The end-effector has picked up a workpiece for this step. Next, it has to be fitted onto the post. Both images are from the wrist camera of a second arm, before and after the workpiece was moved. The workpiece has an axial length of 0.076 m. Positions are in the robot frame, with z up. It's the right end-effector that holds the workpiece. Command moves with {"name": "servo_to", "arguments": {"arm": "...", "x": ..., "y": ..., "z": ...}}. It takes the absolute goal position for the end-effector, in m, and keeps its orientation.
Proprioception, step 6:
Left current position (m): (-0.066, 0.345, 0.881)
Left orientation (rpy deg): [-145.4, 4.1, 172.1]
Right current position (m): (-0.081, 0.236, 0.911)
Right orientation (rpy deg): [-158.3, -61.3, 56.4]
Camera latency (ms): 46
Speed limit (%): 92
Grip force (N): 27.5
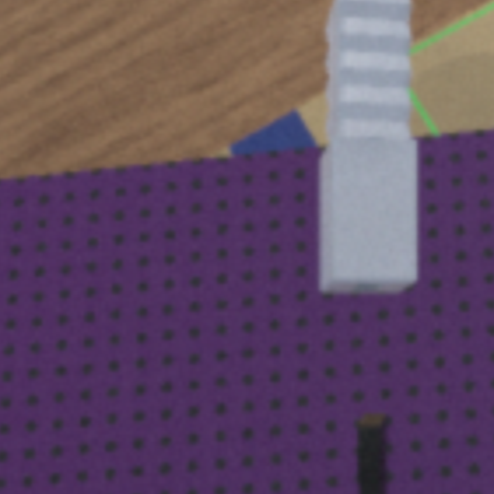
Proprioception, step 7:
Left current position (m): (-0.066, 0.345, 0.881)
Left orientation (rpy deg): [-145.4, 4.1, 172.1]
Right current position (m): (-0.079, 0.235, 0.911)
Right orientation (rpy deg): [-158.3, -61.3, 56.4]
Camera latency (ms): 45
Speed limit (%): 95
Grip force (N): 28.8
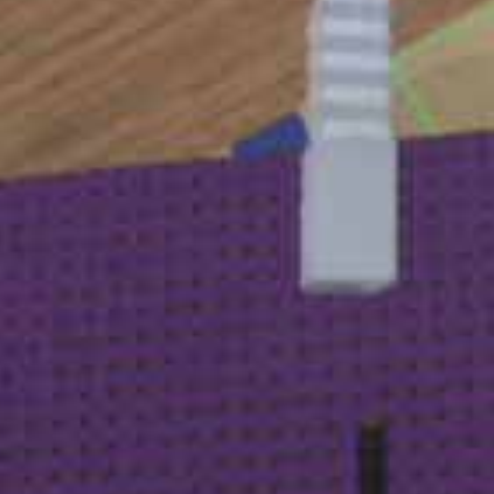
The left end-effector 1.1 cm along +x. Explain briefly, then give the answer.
Now at (-0.066, 0.345, 0.881)
Move by (0.011, 0.000, 0.000)
x: -0.066 + 0.011 = -0.055
y: 0.345 + 0.000 = 0.345
z: 0.881 + 0.000 = 0.881
Answer: {"name": "servo_to", "arguments": {"arm": "left", "x": -0.055, "y": 0.345, "z": 0.881}}
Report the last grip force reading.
28.8 N
